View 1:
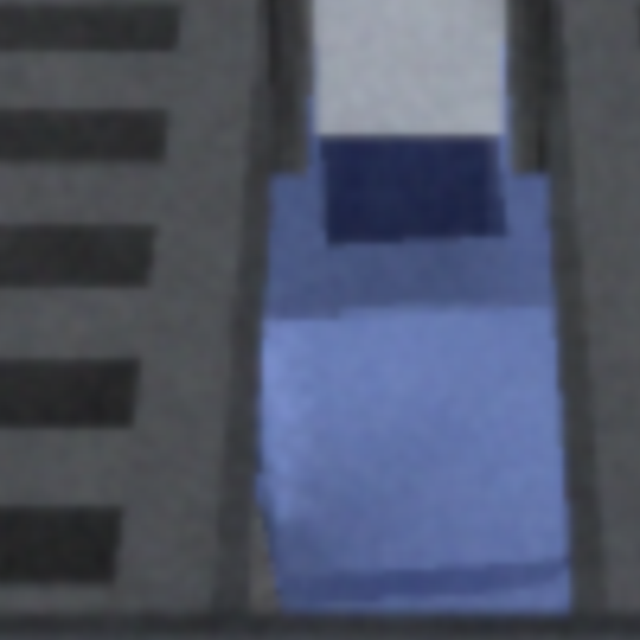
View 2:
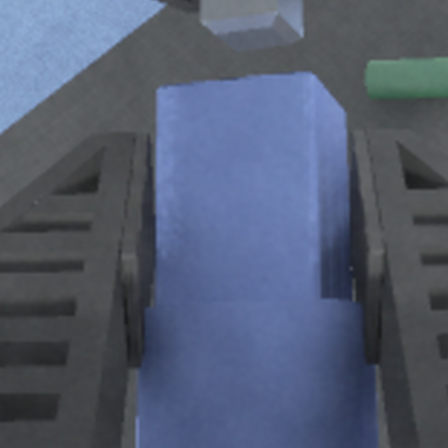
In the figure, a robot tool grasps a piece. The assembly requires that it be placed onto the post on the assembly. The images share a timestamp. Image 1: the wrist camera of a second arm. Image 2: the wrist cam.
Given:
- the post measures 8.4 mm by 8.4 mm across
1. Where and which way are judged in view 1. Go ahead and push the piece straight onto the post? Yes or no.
No. Roll the piece 4° counterclockwise, as seen from its rear end. Then push it straight on.
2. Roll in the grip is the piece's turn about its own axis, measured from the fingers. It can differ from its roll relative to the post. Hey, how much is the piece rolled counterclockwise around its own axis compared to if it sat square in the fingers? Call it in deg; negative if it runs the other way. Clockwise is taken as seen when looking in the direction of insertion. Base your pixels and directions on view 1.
16
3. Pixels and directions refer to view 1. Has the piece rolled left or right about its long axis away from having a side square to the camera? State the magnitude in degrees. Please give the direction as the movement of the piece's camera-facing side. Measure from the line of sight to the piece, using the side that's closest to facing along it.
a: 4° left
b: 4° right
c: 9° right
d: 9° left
b
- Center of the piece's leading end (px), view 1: x=411, y=164
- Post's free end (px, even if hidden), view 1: x=409, y=76
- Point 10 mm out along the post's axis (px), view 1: x=409, y=209
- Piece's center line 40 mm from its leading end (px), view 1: x=410, y=608
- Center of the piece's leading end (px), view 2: x=254, y=99
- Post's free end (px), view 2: x=253, y=39
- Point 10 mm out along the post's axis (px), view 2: x=254, y=130
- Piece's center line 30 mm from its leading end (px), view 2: x=259, y=399
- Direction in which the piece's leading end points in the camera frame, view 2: [-0.02, -0.94, 0.35]
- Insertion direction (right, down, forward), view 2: [-0.02, -0.94, 0.35]
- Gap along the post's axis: 6.6 mm
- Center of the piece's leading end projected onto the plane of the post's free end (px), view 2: x=254, y=39
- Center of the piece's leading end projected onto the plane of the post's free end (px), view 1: x=411, y=75
